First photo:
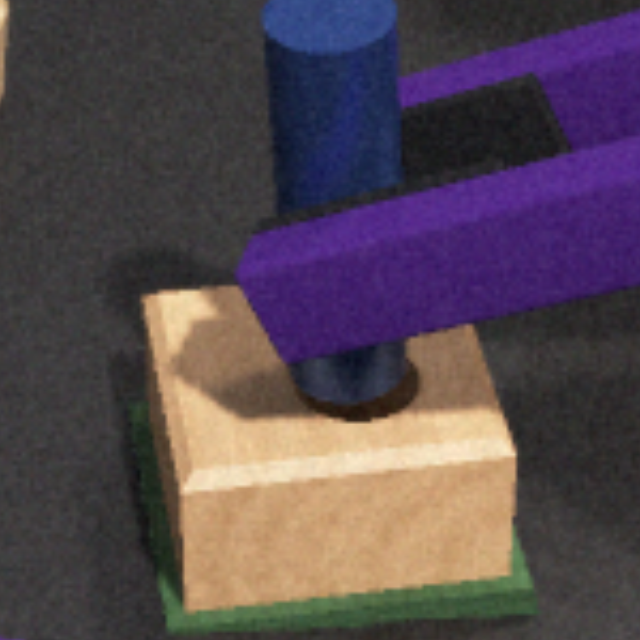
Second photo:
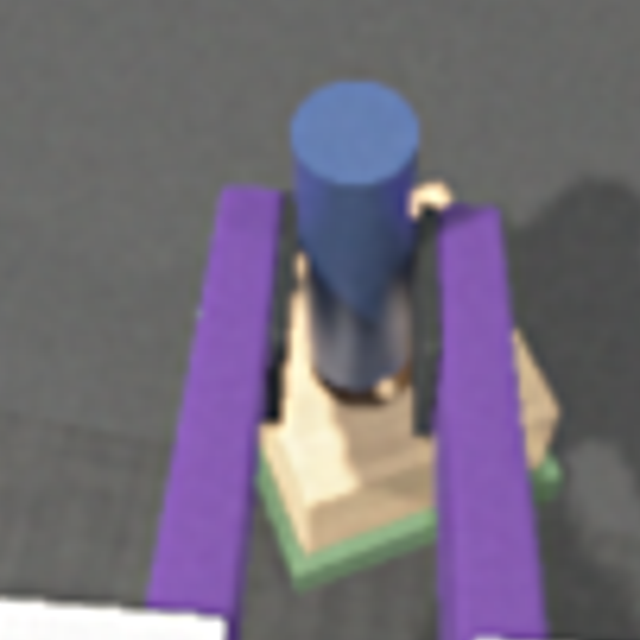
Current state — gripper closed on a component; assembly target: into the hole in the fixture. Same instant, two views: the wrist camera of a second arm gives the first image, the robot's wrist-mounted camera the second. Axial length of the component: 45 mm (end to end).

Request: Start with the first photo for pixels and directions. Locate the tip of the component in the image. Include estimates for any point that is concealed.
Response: (347, 361)

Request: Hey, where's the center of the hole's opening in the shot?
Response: (356, 380)

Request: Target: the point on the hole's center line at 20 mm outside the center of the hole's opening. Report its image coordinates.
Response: (358, 233)

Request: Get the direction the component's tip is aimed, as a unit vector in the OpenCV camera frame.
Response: [0.09, 0.74, 0.67]

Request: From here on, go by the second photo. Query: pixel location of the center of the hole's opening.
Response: (362, 358)

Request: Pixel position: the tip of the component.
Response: (357, 341)

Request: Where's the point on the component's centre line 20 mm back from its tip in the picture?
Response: (356, 259)

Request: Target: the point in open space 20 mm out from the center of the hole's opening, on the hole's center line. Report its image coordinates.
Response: (370, 284)

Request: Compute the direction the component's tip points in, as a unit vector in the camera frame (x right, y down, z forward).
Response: [0.04, 0.63, 0.78]

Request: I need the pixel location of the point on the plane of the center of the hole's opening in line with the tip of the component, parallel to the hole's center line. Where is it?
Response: (356, 352)

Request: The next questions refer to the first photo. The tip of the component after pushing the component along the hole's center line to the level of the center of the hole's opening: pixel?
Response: (347, 384)

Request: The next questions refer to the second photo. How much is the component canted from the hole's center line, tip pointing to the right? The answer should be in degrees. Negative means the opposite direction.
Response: +3

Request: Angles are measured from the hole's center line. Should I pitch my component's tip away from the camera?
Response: Yes.

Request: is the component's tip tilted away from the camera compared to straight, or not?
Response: no
